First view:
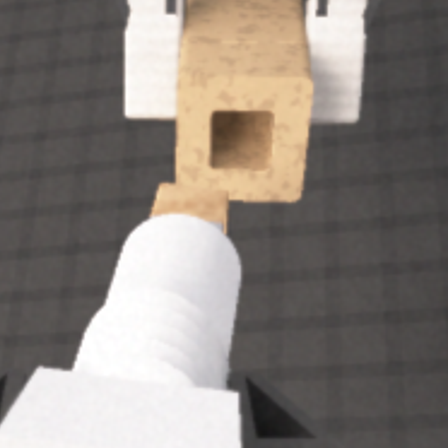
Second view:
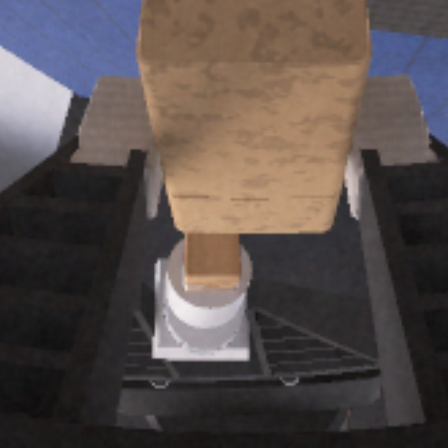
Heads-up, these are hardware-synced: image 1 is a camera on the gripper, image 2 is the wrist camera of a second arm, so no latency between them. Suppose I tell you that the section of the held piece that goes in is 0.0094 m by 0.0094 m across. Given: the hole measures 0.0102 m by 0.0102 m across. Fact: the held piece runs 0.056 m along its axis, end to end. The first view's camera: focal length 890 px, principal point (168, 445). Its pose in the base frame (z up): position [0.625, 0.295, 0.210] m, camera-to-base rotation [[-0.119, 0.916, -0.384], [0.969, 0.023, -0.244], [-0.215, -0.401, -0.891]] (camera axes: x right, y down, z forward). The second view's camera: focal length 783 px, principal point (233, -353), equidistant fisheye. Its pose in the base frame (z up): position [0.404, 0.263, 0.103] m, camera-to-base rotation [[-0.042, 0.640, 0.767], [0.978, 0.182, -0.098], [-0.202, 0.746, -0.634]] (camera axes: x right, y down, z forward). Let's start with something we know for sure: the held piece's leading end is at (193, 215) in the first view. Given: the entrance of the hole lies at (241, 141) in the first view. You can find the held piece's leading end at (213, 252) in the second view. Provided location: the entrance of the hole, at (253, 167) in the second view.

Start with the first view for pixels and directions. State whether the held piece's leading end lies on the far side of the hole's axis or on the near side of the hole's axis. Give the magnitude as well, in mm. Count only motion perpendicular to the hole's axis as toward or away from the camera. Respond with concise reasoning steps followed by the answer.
The first view: tip at (193, 215), hole at (241, 141)
The second view: tip at (213, 252), hole at (253, 167)
Let g be the gap along the axis, d the offset away from the first view's camera, and s the offset to the right in the first view
s ≈ -6.8 mm
In the first view it looks 9.4 mm out along the axis: 0.44 g + 0.9 d + 0.04 s = 9.4
In the second view it looks 15.9 mm out along the axis: 0.41 g - 0.91 d + 0.01 s = 15.9
Solving: g = 30.1 mm, d = -4.0 mm
Answer: 4.0 mm to the near side
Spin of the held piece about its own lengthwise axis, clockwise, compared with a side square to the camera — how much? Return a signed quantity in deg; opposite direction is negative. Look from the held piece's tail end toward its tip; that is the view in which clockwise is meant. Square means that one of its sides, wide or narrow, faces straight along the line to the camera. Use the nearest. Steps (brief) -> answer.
Across its tip, its midline runs from (161, 212) to (225, 219)
Square to the camera, that would run from (161, 208) to (224, 223)
So it's rolled about 8° counterclockwise
Answer: -8
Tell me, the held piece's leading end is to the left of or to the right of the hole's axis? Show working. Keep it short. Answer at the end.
Tip at (193, 215), hole at (241, 141)
Gap along the axis ≈ 30.3 mm
Pushed straight in, it lands at (200, 117)
Its miss has a component of 41.9 px left
Scale that way ≈ 6.17 px/mm
Offset = 41.9 / 6.17 = 6.8 mm
Answer: left
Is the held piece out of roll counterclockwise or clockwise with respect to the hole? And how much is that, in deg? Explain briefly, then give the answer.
Across its tip, its midline runs from (161, 212) to (225, 219)
Matched to the hole, that would run from (161, 213) to (225, 218)
So it's rolled about 2° clockwise
Answer: 2 degrees clockwise
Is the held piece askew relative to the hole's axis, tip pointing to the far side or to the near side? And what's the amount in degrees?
2 degrees to the near side
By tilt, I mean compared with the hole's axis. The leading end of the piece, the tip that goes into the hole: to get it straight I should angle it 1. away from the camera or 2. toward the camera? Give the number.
1
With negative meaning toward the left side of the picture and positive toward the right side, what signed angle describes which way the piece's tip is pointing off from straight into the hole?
+5°
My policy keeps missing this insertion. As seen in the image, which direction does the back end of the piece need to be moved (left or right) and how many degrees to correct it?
Right, 5 degrees
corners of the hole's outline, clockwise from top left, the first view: (211, 110), (275, 111), (270, 171), (209, 169)
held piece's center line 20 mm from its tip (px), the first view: (172, 305)
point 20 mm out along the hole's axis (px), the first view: (241, 204)
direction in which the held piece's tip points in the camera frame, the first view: [0.15, -0.72, 0.68]
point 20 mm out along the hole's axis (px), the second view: (253, 213)
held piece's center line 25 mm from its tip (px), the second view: (206, 283)
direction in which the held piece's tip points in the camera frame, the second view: [0.07, -0.87, -0.49]
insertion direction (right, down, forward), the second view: [-0.02, -0.88, -0.47]
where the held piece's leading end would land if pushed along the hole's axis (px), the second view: (204, 190)
